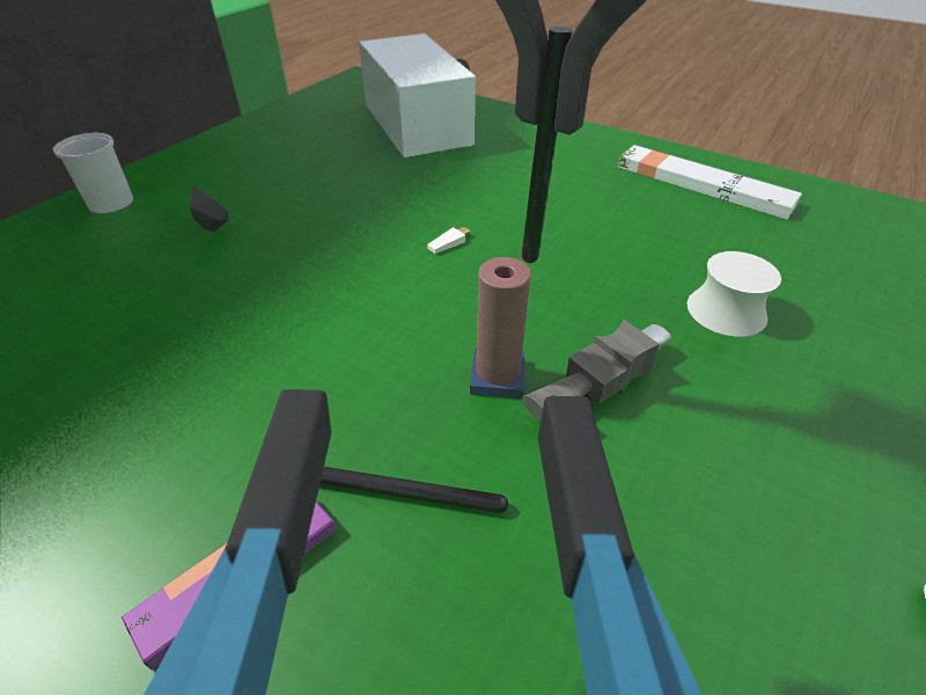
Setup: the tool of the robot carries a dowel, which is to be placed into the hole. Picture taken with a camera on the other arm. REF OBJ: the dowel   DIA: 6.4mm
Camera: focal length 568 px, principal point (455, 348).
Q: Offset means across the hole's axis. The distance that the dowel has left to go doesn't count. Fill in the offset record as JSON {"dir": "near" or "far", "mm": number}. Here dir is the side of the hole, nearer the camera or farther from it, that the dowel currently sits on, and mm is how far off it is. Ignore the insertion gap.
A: {"dir": "far", "mm": 6}

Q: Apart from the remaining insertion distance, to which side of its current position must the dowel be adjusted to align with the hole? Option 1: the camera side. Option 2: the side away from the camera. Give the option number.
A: 1

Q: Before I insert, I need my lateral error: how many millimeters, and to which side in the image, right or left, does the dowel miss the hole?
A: 8 mm, right

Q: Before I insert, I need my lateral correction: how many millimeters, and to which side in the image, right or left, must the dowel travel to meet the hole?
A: 8 mm, left

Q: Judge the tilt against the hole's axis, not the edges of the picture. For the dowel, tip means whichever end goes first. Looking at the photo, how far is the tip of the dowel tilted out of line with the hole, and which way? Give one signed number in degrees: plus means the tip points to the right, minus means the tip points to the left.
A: -2°

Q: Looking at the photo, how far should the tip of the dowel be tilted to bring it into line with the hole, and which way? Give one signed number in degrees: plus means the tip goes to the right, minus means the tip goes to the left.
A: 2°
